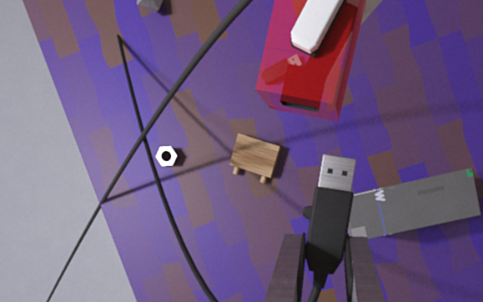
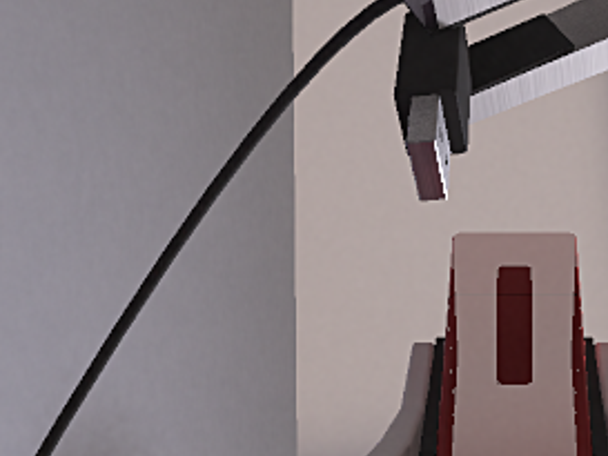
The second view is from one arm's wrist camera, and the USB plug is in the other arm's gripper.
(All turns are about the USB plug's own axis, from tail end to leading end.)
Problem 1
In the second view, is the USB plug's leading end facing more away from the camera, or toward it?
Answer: toward
